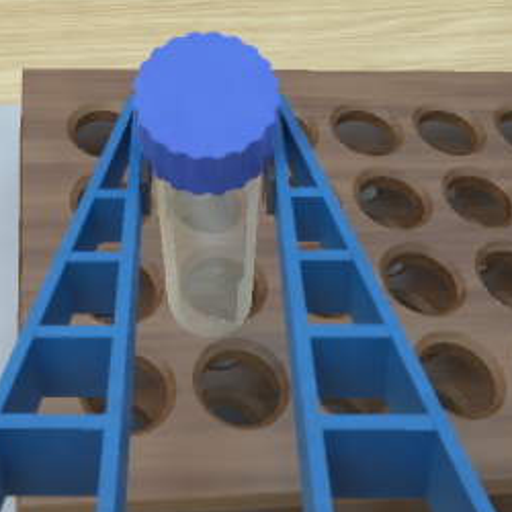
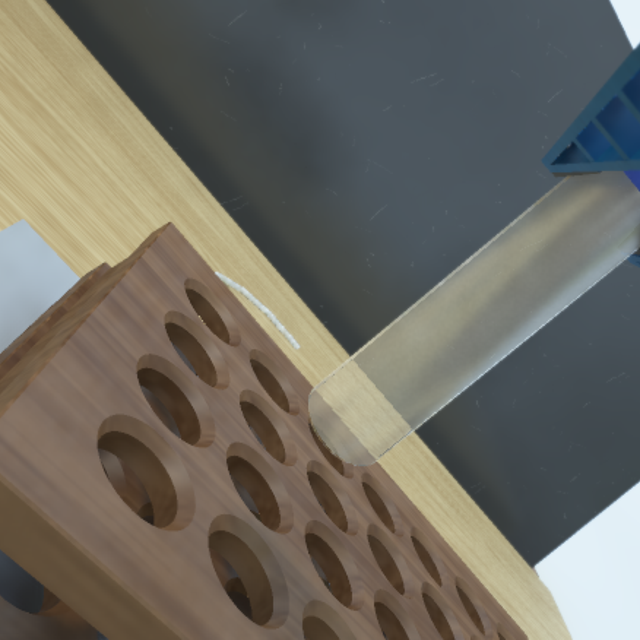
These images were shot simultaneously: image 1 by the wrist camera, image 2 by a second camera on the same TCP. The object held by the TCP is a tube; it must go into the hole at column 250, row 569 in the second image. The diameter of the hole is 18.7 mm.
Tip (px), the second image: [342, 426]
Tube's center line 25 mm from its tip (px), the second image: [441, 345]
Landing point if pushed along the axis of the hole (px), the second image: [215, 517]
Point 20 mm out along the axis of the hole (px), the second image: [346, 498]
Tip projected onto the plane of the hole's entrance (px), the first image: [194, 365]

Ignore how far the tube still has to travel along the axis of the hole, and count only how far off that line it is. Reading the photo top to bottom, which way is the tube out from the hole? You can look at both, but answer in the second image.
Toward the top
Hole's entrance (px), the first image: [241, 381]
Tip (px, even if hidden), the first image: [209, 296]

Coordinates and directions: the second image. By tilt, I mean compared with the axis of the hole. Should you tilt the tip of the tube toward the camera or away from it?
toward

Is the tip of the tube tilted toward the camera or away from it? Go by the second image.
away
